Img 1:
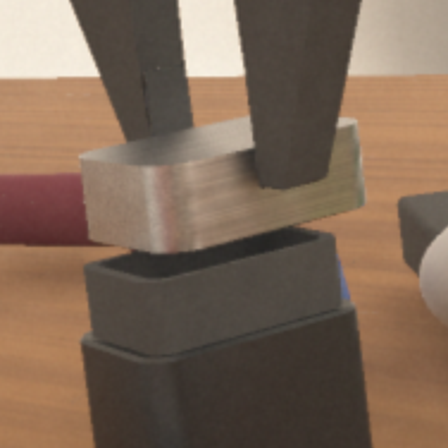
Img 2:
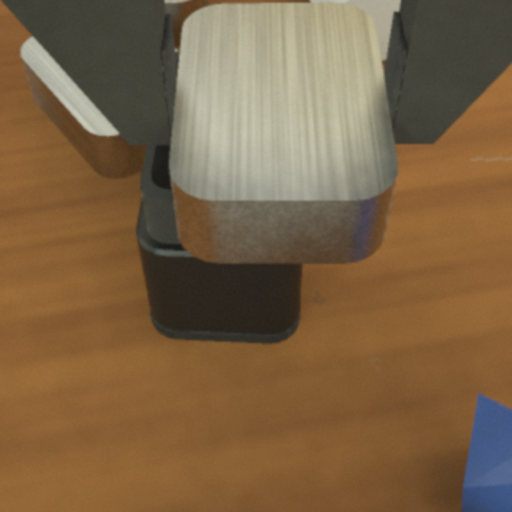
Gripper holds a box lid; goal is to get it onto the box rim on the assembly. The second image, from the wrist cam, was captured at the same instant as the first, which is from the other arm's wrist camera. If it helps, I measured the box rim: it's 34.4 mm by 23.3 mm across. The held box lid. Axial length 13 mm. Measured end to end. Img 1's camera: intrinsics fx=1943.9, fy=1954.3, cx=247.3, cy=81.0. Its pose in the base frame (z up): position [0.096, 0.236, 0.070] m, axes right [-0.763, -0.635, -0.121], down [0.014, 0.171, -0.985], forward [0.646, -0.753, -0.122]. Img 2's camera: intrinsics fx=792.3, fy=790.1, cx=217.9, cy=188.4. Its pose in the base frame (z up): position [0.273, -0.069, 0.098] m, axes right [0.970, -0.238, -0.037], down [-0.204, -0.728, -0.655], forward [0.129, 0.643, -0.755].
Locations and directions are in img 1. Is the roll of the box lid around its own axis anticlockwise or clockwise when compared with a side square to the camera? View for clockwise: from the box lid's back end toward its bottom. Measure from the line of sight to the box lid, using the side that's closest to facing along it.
Anticlockwise
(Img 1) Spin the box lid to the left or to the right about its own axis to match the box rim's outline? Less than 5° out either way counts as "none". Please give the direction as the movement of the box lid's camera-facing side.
none
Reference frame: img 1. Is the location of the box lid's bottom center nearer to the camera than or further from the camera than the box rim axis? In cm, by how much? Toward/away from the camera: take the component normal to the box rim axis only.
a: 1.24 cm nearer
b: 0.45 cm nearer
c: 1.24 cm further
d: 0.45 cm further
c
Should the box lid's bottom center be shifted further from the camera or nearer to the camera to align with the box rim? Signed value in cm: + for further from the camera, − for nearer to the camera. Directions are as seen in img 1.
-1.24
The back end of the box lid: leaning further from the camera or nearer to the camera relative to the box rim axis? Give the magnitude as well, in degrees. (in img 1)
0°
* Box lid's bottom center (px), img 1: (228, 221)
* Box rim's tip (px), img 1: (209, 250)
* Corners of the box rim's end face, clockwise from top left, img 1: (74, 265), (262, 219), (344, 235), (148, 285)
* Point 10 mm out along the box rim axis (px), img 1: (200, 186)
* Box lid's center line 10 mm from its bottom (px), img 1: (221, 159)
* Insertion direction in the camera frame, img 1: [0.12, 0.99, 0.12]
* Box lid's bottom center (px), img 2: (278, 156)
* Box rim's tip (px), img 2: (223, 119)
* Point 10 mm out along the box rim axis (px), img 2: (221, 72)
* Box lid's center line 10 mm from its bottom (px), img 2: (279, 107)
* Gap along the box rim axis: 0.17 cm
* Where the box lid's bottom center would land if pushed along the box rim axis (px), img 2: (278, 164)
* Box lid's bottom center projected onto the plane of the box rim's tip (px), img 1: (230, 231)
